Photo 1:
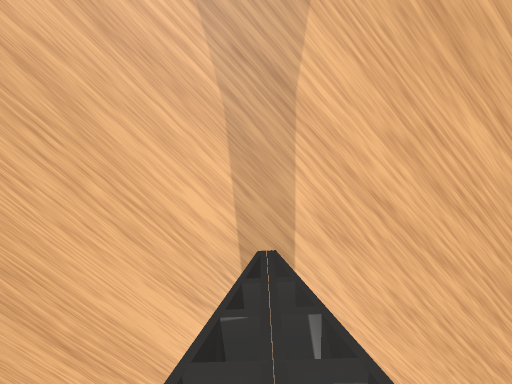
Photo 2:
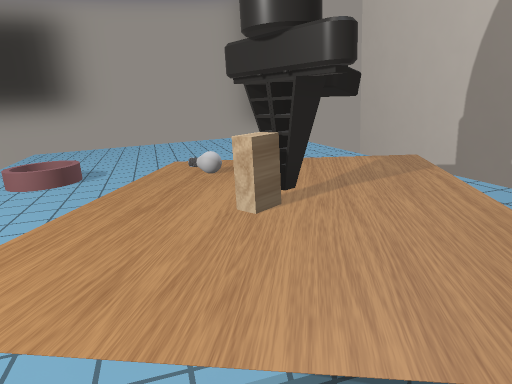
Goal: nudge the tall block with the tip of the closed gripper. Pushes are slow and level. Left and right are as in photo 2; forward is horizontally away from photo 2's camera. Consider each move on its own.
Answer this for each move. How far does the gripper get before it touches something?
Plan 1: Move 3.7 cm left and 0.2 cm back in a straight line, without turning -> About 0.4 cm
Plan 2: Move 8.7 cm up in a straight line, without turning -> All the way
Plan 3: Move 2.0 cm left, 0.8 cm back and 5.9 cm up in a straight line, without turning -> About 1.6 cm
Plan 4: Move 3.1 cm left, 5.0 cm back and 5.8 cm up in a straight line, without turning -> About 0.6 cm
